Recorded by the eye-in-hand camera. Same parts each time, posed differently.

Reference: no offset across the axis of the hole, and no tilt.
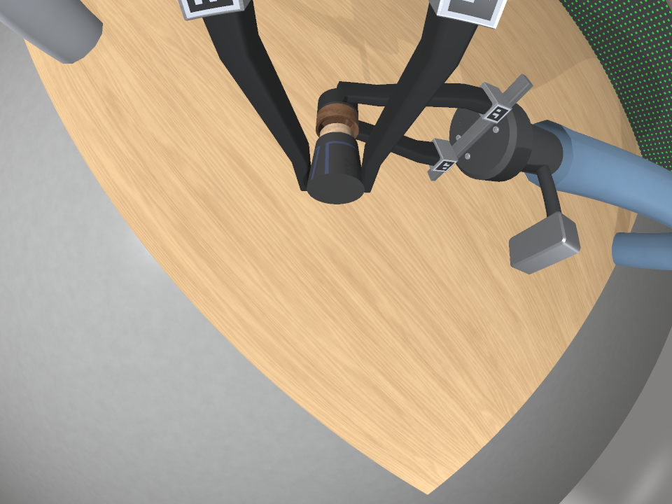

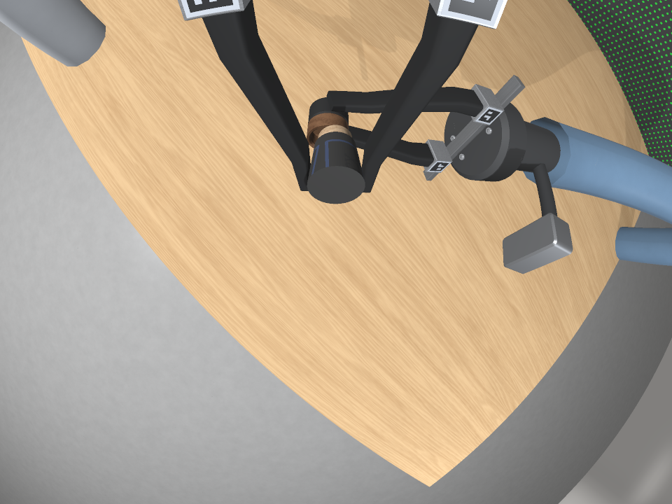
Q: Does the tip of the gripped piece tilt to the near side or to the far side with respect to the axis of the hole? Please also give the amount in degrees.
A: 9.3° to the far side
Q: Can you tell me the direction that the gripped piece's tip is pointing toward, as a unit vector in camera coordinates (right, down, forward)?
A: [-0.02, -0.88, 0.48]

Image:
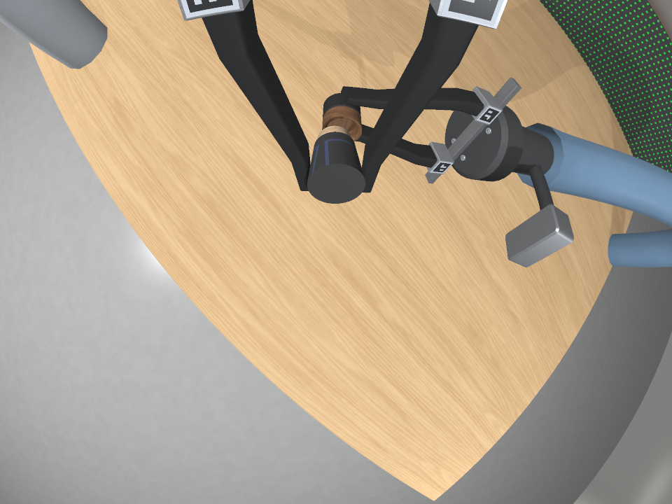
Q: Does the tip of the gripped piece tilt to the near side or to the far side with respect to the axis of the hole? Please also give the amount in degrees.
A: 6.7° to the far side
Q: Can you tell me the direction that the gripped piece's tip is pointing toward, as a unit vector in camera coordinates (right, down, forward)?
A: [-0.03, -0.86, 0.51]
